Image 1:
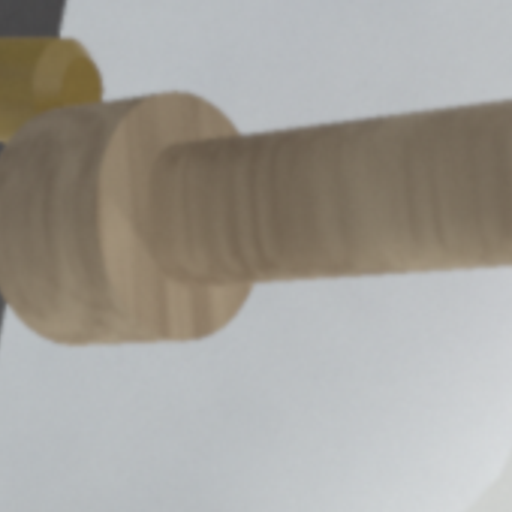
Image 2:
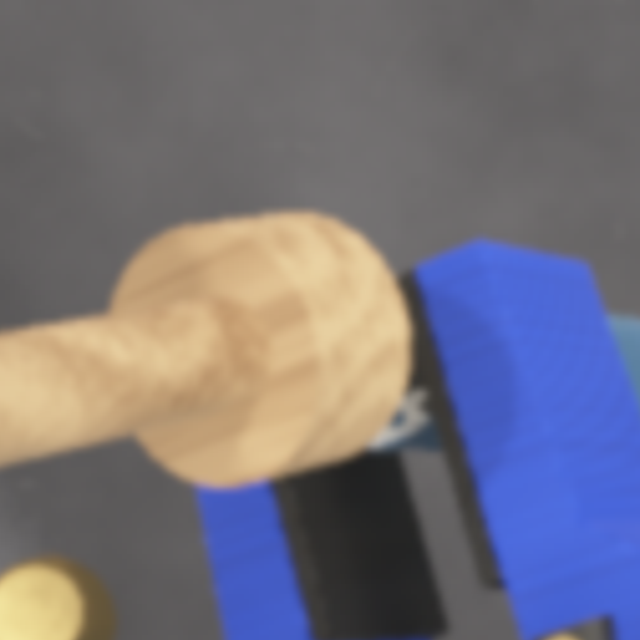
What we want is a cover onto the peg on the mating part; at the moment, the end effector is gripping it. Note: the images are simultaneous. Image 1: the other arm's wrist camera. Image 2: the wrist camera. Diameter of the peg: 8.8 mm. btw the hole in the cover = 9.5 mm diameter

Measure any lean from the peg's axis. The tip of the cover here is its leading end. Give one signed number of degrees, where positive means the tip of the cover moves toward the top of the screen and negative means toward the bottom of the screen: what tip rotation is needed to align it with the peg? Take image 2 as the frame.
-10.8
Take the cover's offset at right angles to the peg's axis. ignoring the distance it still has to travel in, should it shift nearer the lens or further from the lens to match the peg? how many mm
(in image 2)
further from the lens, 11.1 mm
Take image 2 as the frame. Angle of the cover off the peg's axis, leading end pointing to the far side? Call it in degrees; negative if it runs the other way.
-3.3
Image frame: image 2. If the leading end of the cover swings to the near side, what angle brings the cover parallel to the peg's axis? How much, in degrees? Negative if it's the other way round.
-3.3
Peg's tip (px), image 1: (82, 91)
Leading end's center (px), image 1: (74, 226)
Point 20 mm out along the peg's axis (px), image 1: (297, 94)
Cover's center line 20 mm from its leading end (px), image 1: (273, 206)
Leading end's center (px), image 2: (307, 337)
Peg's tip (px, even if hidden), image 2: (197, 344)
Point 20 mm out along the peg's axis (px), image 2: (34, 327)
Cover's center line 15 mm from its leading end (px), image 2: (180, 363)
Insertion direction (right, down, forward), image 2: [0.40, 0.02, 0.92]
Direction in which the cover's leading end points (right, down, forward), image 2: [0.46, -0.17, 0.87]
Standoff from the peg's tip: 1.9 mm
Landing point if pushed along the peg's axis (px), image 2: (321, 339)
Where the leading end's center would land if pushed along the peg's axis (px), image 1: (54, 224)
